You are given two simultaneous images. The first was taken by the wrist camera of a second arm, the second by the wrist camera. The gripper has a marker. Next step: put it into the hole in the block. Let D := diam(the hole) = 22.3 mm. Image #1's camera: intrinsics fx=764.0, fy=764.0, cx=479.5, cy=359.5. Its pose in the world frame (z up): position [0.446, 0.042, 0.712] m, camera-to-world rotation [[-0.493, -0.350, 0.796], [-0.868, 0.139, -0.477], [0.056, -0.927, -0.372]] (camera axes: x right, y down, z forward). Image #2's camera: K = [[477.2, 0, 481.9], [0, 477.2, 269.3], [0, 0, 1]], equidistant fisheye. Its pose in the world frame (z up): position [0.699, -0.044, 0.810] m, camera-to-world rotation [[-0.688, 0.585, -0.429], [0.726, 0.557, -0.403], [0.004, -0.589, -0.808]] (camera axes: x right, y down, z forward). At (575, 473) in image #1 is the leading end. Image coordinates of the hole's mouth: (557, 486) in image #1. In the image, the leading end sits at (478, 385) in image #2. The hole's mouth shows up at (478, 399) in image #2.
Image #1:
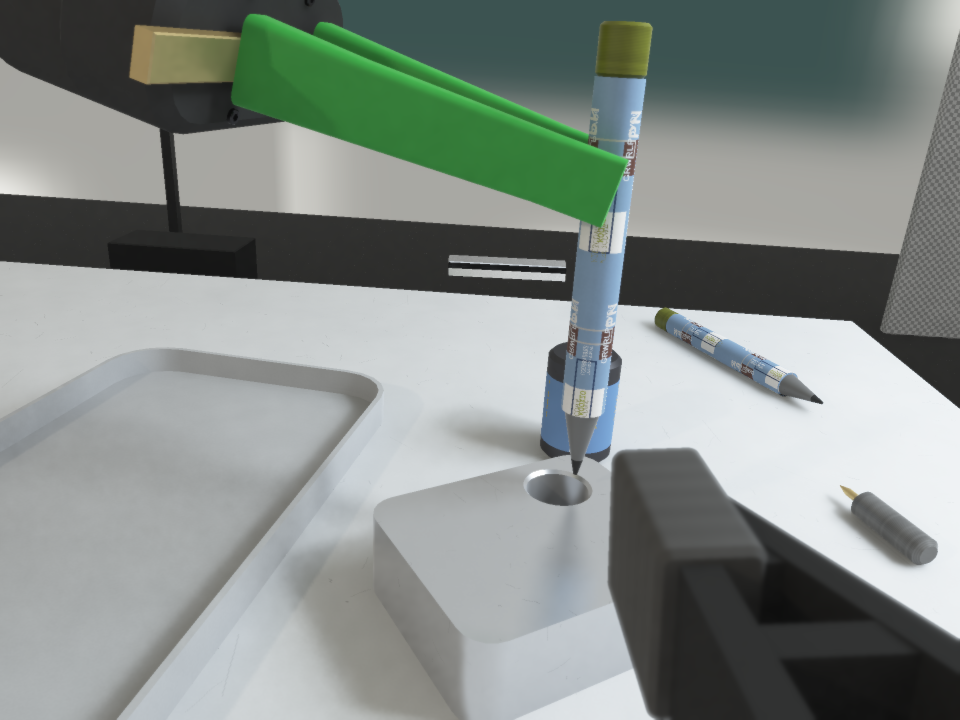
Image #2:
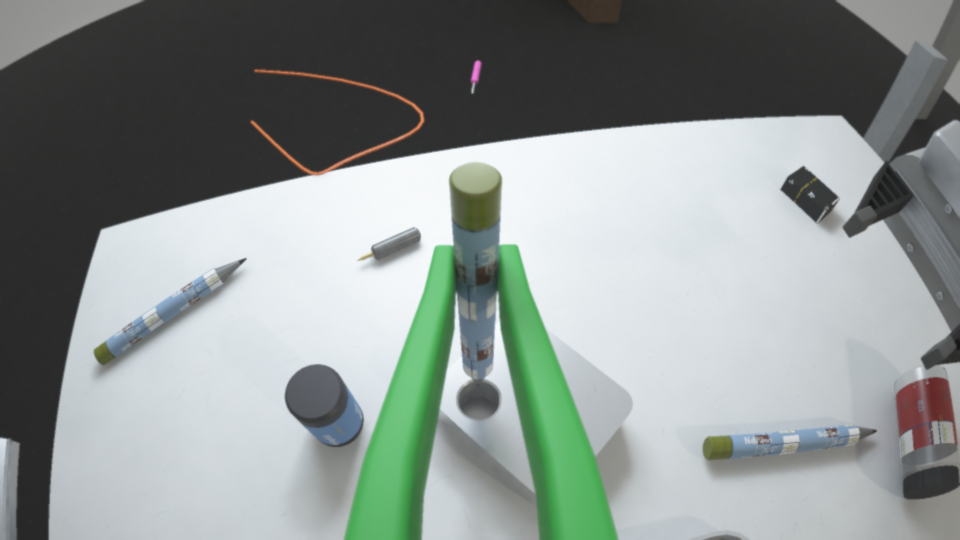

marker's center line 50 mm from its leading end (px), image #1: (590, 341)
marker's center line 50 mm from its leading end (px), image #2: (477, 342)
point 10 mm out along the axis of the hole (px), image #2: (478, 392)
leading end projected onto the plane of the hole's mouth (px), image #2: (478, 389)
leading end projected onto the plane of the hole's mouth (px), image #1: (573, 489)
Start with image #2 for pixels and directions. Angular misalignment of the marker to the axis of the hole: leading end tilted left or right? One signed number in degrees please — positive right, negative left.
0
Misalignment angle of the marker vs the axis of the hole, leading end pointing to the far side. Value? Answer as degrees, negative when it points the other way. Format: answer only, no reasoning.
0
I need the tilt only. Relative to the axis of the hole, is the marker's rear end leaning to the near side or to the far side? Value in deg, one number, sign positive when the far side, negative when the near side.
0
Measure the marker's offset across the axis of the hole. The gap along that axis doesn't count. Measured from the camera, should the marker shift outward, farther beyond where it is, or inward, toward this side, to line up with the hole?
Inward
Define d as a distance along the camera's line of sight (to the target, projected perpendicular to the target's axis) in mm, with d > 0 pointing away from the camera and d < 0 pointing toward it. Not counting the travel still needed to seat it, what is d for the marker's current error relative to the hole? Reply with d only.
5.6
